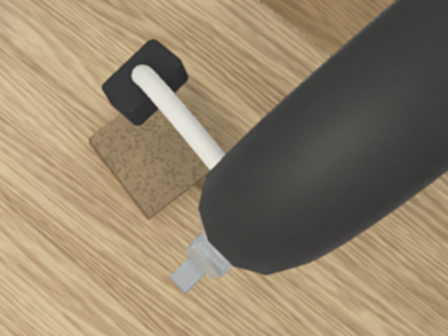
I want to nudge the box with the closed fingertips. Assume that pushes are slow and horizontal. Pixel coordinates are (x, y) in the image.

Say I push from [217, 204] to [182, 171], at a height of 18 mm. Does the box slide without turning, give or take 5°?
Yes
